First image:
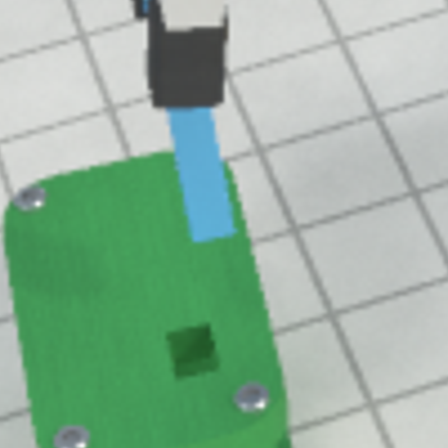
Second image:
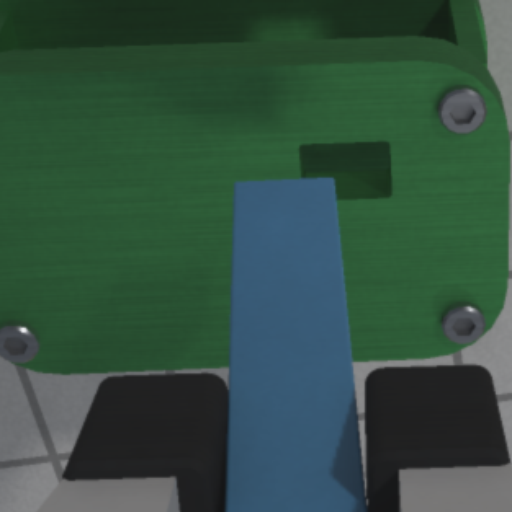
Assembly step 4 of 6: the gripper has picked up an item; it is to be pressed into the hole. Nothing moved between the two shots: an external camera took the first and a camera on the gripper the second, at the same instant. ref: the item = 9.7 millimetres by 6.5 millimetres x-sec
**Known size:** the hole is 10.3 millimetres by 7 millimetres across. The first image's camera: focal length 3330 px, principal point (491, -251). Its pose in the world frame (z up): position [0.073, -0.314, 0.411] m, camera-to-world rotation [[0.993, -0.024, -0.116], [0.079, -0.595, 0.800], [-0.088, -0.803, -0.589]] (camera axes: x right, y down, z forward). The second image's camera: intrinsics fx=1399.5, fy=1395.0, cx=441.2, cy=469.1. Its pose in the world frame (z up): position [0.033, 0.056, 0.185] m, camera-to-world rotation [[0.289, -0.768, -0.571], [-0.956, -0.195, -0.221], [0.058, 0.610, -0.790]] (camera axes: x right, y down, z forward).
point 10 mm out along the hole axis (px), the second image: (346, 212)

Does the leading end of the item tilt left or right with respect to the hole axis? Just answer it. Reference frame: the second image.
left
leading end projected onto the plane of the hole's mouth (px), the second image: (291, 119)
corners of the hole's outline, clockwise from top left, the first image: (165, 333), (209, 322), (220, 369), (175, 380)
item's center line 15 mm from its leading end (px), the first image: (196, 149)

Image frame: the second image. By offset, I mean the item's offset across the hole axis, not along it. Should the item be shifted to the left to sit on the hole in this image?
No
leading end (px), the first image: (209, 218)
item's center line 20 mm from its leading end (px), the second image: (290, 311)
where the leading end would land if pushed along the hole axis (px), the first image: (228, 316)
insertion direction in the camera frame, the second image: [-0.06, -0.61, 0.79]
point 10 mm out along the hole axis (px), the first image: (183, 305)

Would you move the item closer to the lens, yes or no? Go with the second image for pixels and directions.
No

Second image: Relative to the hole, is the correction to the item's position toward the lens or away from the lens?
Away from the lens
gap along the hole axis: 21.1 mm
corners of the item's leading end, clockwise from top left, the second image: (238, 182), (329, 178), (332, 230), (243, 234)
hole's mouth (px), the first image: (192, 351)
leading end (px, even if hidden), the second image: (286, 206)
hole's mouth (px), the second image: (346, 171)
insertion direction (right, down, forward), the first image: [0.09, 0.80, 0.59]
